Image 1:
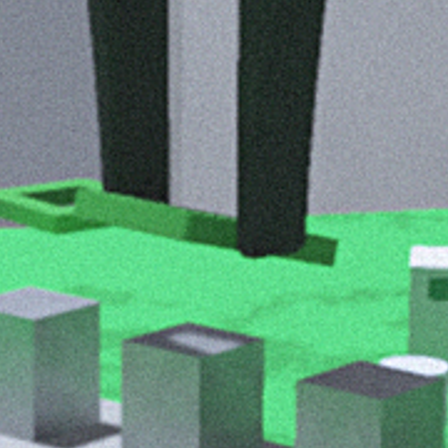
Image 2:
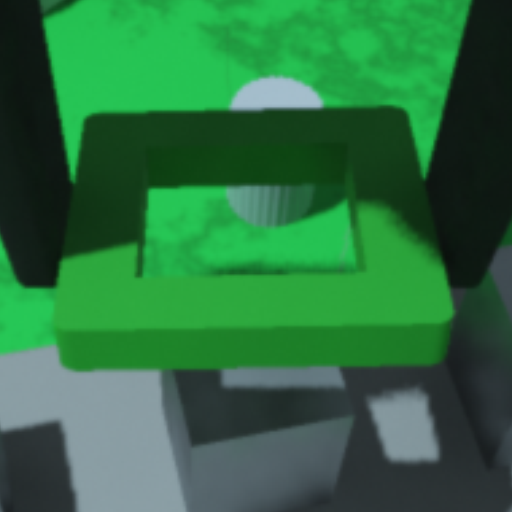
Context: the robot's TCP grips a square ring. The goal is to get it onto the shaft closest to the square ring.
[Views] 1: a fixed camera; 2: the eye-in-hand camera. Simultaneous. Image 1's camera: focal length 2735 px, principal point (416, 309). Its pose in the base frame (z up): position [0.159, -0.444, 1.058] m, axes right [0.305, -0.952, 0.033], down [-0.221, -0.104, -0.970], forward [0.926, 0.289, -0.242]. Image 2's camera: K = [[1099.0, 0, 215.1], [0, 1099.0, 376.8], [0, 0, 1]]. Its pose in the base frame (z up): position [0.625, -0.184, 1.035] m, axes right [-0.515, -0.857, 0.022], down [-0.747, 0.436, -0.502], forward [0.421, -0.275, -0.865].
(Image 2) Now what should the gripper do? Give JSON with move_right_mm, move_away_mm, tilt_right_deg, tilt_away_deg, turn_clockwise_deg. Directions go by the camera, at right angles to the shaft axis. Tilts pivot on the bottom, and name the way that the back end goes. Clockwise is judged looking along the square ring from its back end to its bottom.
{"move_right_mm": 1.9, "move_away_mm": -3.2, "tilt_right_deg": 4, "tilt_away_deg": -14, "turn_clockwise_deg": -13}
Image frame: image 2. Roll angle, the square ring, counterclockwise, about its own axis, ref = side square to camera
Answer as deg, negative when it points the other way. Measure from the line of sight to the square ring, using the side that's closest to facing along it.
1
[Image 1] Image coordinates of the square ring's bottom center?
(203, 242)
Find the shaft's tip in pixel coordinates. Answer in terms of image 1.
(193, 339)
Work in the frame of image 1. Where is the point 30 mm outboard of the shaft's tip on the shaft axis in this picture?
(195, 202)
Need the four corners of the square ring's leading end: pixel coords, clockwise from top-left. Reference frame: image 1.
(68, 216), (218, 241), (338, 268), (185, 242)
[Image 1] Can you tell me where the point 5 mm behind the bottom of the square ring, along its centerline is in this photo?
(207, 219)
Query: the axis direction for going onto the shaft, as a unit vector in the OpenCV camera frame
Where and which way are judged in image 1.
[-0.03, 0.97, 0.24]
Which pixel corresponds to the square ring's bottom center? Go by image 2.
(248, 247)
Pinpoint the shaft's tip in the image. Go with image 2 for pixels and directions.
(253, 360)
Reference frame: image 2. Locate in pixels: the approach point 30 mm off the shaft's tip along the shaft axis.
(267, 221)
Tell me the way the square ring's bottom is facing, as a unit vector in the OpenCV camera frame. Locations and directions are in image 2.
[0.03, 0.70, 0.71]
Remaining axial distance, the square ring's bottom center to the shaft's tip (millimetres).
20.6 mm
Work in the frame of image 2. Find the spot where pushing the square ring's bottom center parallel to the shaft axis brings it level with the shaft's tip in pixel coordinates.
(241, 339)
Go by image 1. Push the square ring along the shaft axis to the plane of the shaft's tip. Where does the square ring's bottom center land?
(201, 335)
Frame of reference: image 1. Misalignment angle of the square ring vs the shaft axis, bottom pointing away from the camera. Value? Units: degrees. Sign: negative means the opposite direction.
-11
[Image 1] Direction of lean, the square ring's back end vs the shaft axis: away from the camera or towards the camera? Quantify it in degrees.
Away, 11°
